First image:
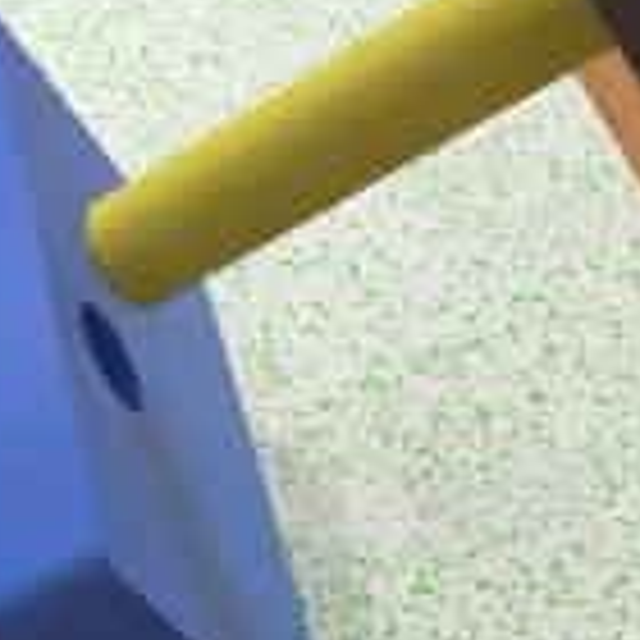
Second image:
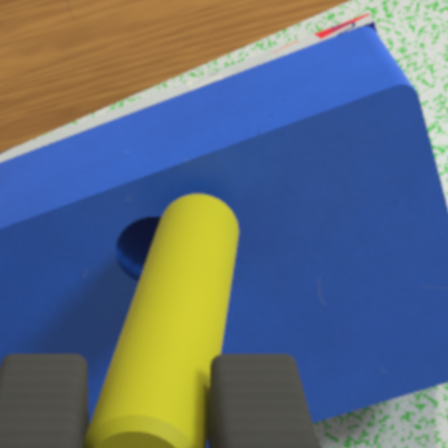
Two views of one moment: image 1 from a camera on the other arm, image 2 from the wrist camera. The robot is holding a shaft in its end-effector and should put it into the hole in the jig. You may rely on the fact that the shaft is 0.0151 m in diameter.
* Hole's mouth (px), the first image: [111, 357]
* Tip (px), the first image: [115, 261]
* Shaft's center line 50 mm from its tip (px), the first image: [474, 50]
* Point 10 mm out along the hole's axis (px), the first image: [181, 321]
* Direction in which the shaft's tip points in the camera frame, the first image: [-0.77, 0.37, 0.52]
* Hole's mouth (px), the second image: [154, 251]
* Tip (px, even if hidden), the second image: [199, 228]
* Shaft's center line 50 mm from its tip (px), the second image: [167, 359]
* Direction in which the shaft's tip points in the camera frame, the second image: [0.14, -0.44, 0.89]
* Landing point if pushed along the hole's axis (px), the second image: [198, 217]
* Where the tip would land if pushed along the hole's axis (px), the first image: [82, 279]
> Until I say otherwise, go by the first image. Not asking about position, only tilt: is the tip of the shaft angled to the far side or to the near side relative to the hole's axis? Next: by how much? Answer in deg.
Far side, 9°
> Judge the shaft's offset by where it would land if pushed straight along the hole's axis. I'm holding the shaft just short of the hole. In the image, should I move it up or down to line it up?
down
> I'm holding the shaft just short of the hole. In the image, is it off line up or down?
up
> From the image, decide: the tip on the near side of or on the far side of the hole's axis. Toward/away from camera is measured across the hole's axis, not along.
Far side
